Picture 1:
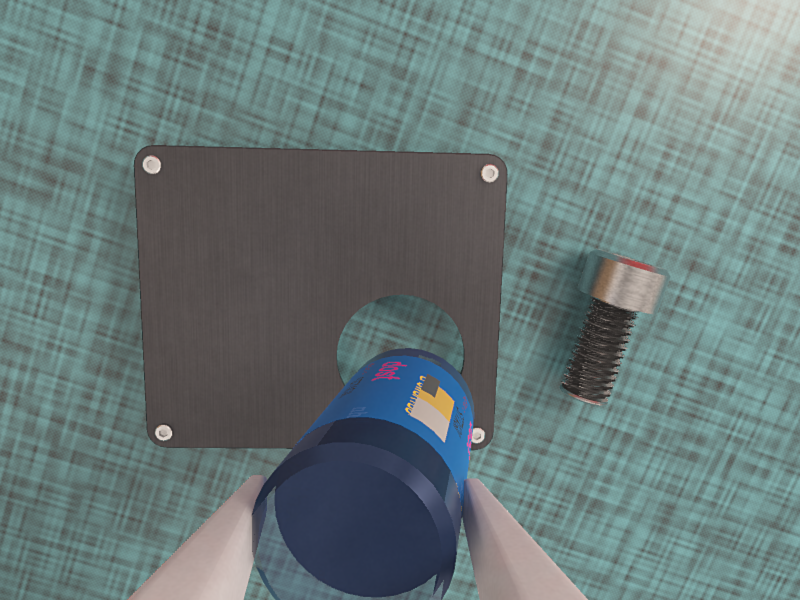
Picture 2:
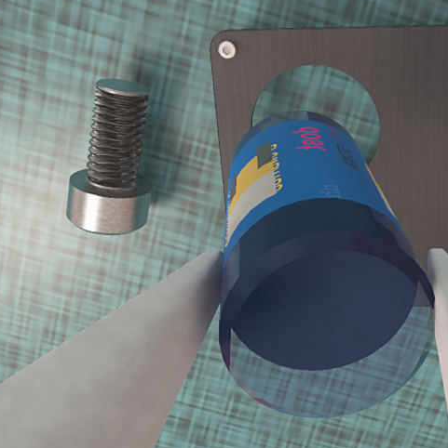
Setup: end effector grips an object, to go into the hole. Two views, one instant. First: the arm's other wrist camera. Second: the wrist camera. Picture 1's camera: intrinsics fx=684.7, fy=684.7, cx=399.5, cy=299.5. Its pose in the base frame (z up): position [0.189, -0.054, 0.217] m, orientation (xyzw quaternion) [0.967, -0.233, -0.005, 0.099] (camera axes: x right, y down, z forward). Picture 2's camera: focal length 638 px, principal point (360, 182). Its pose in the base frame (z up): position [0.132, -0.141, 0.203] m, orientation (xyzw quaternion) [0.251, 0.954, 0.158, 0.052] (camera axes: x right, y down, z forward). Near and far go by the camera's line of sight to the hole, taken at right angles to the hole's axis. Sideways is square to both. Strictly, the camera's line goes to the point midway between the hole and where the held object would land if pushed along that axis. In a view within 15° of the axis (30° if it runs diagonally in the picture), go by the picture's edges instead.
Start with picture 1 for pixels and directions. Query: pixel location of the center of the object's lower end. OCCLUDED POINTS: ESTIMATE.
(409, 409)
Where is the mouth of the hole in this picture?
(400, 357)
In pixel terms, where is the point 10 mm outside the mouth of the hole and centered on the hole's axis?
(402, 367)
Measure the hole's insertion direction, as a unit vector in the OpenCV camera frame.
[-0.04, -0.19, 0.98]
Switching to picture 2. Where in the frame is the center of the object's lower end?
(297, 172)
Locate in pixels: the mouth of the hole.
(315, 129)
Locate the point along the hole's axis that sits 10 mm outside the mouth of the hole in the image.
(312, 138)
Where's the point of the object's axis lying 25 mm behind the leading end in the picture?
(306, 215)
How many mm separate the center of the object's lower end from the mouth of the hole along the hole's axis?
43.0 mm
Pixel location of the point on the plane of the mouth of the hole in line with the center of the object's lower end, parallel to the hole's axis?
(313, 127)
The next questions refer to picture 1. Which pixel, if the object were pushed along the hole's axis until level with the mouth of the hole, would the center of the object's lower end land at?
(402, 359)
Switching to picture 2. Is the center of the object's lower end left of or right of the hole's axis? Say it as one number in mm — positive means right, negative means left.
-0.7
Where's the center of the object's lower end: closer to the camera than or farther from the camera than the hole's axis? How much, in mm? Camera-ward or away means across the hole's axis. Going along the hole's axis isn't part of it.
0.4 mm closer
